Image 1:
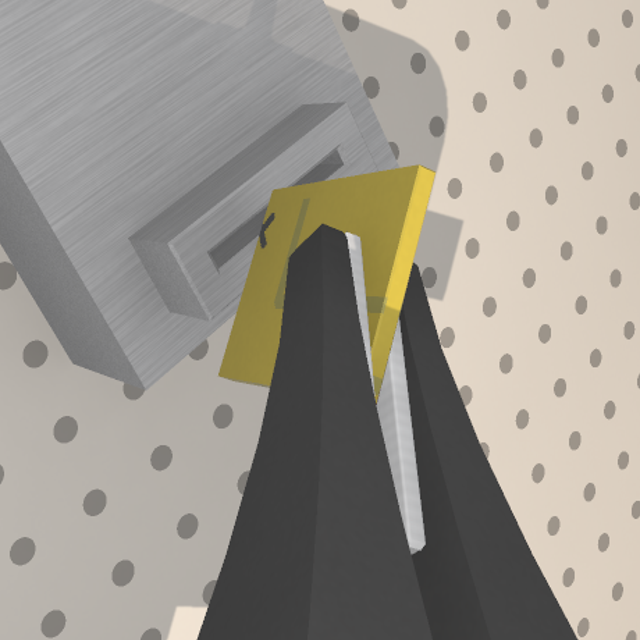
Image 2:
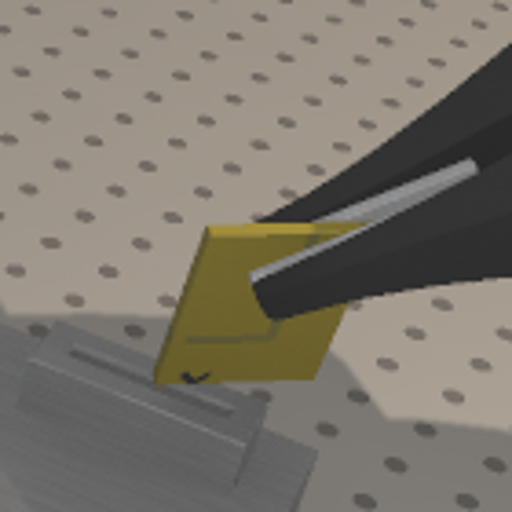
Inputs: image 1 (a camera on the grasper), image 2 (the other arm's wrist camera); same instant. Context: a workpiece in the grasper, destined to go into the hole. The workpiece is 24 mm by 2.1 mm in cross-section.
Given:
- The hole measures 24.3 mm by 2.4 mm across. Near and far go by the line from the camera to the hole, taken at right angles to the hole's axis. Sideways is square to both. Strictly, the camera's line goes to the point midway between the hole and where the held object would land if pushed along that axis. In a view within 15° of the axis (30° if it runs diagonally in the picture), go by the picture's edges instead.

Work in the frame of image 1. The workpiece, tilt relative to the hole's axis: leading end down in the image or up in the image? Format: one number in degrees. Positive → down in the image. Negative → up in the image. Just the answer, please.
+5

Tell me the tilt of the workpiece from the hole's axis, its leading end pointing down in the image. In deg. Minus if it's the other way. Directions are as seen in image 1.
+5

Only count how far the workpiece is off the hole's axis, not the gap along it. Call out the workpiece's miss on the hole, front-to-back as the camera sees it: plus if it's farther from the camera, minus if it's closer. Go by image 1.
-5.7 mm

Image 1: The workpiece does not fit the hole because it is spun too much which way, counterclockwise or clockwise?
counterclockwise

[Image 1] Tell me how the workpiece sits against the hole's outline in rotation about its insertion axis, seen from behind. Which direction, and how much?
Counterclockwise, 36 degrees

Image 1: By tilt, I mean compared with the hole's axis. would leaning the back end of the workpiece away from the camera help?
yes

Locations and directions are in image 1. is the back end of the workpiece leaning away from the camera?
no
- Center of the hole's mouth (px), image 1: (283, 206)
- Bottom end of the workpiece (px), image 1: (252, 283)
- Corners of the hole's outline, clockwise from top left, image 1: (213, 253), (340, 149), (347, 164), (221, 269)
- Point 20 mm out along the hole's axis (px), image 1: (390, 214)
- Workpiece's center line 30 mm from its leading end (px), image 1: (387, 283)
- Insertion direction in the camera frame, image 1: [-0.57, 0.00, 0.82]
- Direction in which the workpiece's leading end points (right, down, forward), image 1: [-0.42, 0.11, 0.90]
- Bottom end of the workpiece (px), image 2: (232, 377)
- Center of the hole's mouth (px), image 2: (148, 379)
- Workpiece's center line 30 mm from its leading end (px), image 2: (290, 237)
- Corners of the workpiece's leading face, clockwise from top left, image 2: (151, 374), (309, 369), (313, 380), (154, 386)
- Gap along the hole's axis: 3.0 mm
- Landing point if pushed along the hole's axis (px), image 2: (227, 393)
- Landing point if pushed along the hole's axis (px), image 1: (238, 281)

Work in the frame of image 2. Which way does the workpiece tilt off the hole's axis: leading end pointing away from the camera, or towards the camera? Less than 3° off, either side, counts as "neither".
Away
